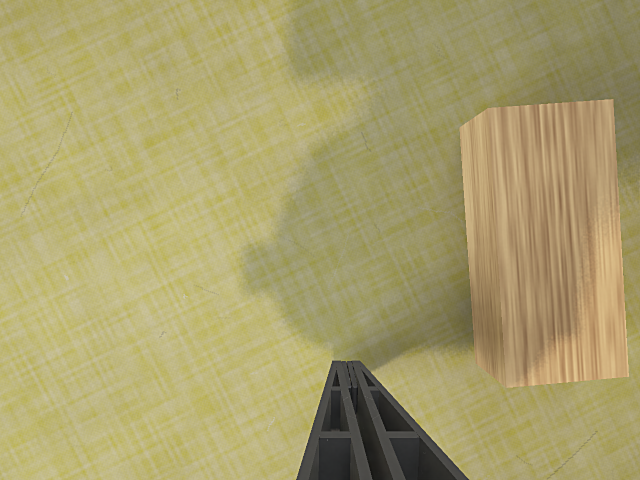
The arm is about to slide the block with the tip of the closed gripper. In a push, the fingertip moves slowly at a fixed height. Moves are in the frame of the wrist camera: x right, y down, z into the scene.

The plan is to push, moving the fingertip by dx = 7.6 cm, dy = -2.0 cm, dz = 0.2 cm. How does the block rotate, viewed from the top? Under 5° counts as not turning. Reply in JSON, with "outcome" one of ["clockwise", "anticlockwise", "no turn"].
{"outcome": "anticlockwise"}

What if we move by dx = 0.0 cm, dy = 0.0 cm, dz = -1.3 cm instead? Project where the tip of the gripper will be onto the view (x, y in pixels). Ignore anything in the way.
[348, 390]
